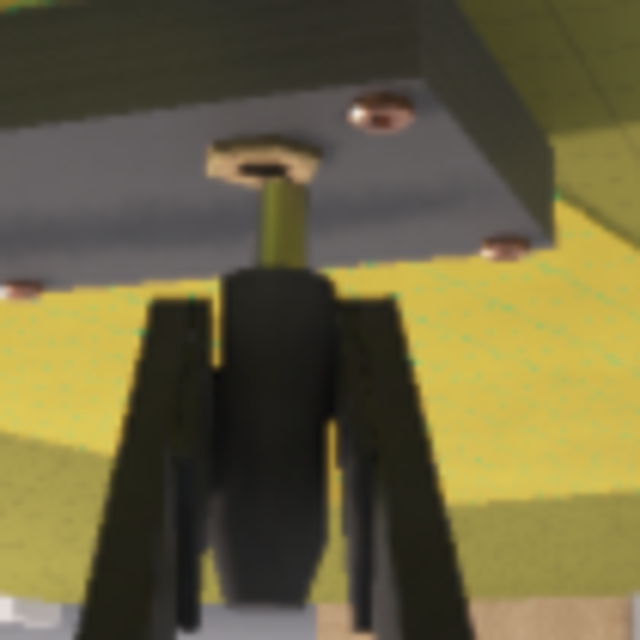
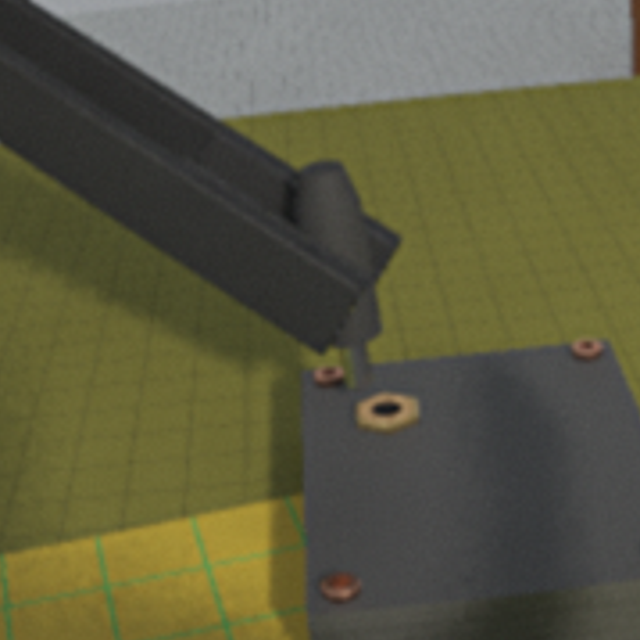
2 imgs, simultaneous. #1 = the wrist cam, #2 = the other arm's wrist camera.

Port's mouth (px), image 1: [263, 169]
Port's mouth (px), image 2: [386, 409]
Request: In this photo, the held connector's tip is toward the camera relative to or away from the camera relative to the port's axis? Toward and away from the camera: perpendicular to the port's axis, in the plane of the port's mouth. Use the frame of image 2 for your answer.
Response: Away
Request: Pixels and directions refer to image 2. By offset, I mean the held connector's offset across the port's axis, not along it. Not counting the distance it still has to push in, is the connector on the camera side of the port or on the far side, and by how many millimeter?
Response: On the far side, 4.1 mm.
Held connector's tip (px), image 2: [359, 384]
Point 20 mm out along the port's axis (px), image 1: [259, 352]
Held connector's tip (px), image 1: [283, 183]
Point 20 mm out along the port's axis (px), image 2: [377, 312]
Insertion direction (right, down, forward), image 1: [0.02, -0.97, 0.26]
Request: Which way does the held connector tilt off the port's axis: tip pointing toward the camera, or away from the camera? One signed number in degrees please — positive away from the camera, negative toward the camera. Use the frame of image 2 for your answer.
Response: 0
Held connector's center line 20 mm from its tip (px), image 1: [275, 371]
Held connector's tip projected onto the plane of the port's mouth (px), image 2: [361, 400]
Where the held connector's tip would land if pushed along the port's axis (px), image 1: [284, 152]
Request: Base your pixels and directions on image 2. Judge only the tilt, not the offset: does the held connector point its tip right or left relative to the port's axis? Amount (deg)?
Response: Right, 4 degrees
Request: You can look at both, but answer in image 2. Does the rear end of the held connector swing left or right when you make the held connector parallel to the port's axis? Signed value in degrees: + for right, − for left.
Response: 4
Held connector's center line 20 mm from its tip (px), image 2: [342, 289]
